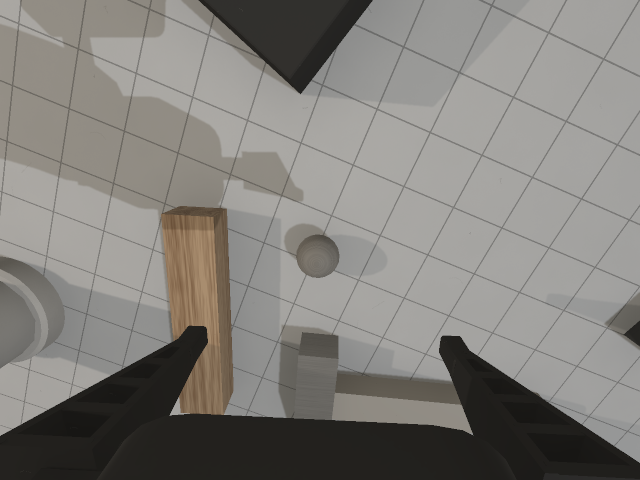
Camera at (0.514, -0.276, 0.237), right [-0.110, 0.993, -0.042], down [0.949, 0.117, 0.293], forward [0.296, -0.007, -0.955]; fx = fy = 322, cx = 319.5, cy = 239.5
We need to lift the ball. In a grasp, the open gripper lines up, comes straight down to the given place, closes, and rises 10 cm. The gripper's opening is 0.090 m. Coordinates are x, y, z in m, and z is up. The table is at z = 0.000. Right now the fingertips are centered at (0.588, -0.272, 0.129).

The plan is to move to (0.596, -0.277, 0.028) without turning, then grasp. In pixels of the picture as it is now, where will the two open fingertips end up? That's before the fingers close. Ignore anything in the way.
(254, 260) and (383, 264)

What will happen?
It slips out of the fingers as they lift.

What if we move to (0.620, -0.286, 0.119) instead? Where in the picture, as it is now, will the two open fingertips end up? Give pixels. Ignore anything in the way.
(183, 379) and (383, 387)

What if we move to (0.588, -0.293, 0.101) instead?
(185, 295) and (375, 302)
